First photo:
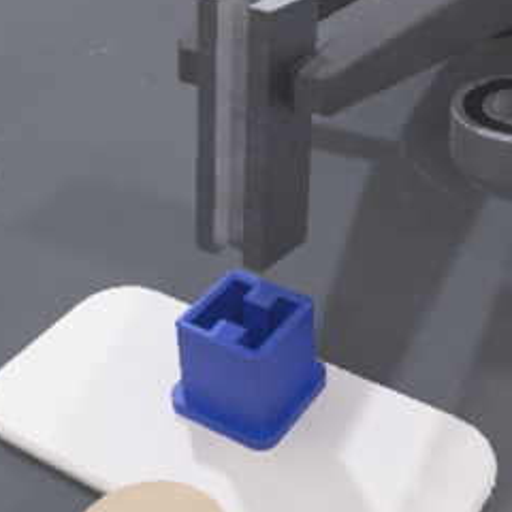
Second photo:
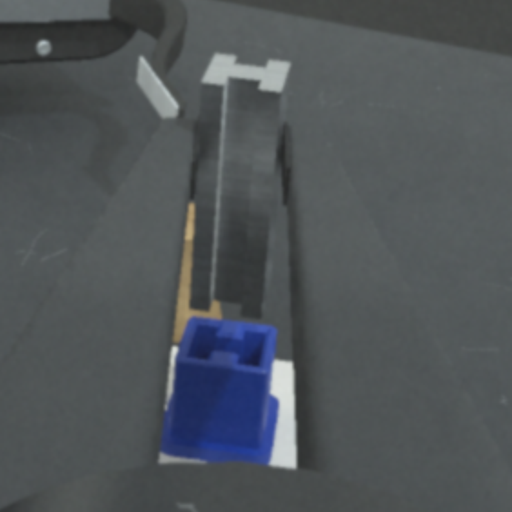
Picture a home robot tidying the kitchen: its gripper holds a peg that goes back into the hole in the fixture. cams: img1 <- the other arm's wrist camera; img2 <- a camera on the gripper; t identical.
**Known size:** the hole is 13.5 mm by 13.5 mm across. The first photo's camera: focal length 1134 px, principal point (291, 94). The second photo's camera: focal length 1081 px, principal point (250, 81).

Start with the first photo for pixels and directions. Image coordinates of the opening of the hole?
(244, 310)

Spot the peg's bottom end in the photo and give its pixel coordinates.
(251, 243)

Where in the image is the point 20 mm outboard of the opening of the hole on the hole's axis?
(238, 213)

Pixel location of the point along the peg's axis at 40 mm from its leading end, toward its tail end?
(258, 15)

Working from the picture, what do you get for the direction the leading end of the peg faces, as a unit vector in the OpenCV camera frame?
[-0.04, 0.92, 0.40]

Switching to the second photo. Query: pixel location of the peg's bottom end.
(230, 294)

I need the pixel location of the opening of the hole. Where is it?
(227, 342)

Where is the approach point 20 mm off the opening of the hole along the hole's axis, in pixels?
(235, 244)

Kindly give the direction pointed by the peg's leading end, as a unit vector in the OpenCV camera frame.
[-0.07, 0.92, 0.39]

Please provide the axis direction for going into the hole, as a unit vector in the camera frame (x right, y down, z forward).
[-0.08, 0.96, 0.27]

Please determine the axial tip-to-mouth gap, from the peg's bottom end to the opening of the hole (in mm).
11.6 mm

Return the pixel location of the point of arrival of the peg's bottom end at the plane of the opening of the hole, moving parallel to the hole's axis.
(225, 350)

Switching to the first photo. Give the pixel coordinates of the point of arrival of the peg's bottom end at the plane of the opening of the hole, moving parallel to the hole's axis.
(255, 298)

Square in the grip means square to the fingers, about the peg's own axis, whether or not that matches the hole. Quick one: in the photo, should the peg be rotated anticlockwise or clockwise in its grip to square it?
It should be rotated anticlockwise in its grip.

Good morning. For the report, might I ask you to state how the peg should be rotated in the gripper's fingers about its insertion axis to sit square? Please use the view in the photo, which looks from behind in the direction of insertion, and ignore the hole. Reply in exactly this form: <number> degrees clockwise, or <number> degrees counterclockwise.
8 degrees counterclockwise

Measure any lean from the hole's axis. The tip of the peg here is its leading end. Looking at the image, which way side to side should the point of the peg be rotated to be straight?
Right

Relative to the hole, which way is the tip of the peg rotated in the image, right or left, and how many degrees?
Left, 4 degrees

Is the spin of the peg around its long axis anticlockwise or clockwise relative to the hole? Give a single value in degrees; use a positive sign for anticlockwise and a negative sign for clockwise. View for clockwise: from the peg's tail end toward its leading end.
-1

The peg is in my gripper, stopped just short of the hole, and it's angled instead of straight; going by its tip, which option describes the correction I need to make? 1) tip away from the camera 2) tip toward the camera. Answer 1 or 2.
1

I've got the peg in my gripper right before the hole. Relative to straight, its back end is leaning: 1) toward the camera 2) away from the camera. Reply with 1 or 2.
2

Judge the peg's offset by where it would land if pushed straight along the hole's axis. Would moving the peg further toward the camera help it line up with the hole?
Yes

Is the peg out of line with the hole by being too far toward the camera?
No

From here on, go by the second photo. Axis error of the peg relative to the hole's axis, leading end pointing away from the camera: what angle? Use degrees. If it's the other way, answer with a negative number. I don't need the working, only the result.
7

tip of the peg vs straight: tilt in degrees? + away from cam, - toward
+7°

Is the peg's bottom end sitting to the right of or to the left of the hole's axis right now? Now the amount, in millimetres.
Left, 0.1 mm
